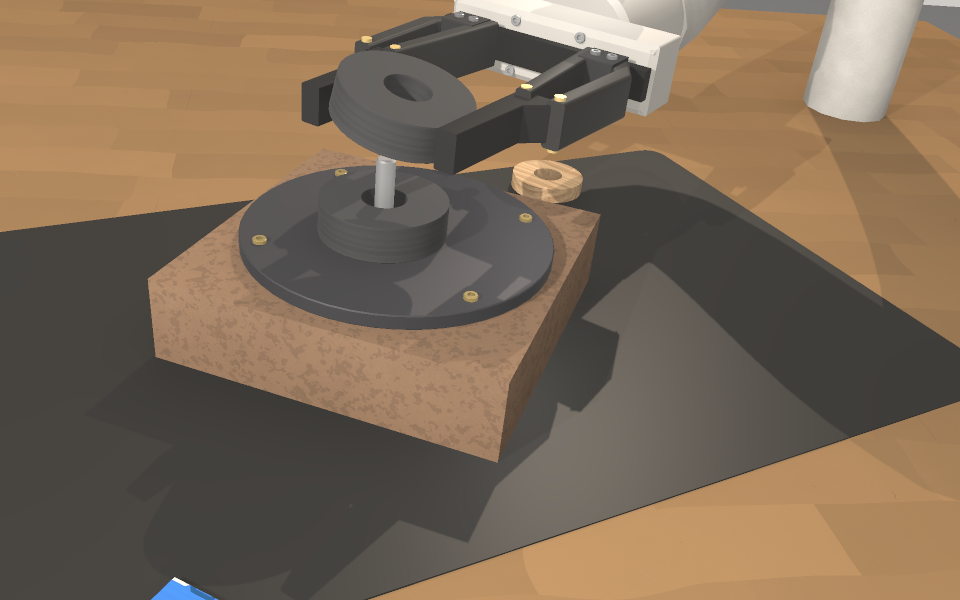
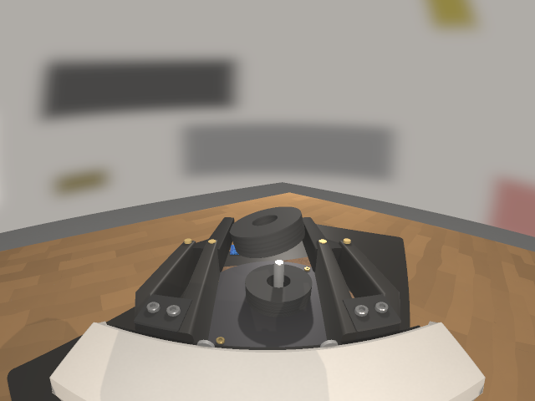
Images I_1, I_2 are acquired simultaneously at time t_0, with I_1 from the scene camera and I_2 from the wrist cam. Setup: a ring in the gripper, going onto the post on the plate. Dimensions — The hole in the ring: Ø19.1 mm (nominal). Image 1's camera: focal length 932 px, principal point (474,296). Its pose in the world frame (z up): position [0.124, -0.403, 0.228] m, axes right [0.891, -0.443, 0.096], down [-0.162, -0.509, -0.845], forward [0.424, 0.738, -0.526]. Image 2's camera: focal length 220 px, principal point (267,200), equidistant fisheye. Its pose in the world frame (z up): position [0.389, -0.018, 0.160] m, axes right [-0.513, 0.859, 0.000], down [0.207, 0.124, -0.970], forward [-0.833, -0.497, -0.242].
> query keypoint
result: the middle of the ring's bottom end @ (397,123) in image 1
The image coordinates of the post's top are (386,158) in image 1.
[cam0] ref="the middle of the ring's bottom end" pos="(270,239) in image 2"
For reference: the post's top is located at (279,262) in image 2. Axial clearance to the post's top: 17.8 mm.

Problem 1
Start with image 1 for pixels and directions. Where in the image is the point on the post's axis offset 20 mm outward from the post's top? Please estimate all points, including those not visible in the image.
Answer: (388,110)
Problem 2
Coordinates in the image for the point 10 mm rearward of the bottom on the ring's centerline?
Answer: (404,100)
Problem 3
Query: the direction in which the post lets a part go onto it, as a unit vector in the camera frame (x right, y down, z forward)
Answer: [-0.10, 0.85, 0.53]
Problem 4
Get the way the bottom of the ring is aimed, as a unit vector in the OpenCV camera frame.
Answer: [-0.31, 0.74, 0.60]
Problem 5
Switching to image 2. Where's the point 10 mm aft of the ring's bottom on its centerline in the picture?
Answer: (266,227)
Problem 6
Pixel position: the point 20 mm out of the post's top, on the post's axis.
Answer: (279,238)
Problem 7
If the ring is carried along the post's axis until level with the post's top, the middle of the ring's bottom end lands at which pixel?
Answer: (269,260)
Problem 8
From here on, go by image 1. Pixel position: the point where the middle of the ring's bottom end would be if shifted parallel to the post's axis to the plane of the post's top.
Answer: (395,166)
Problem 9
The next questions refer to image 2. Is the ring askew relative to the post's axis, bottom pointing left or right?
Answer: right
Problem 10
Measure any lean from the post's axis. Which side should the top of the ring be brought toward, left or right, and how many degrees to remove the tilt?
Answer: Right, 14°
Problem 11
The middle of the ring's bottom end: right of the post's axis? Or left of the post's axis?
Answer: left
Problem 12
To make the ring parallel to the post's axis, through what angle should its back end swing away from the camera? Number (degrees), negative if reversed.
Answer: +1
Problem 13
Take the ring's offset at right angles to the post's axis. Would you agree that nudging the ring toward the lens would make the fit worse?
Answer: No
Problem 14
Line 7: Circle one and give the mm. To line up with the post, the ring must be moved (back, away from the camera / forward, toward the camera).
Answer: Forward, toward the camera, 3.2 mm
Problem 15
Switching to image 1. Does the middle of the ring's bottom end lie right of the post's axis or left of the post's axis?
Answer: right
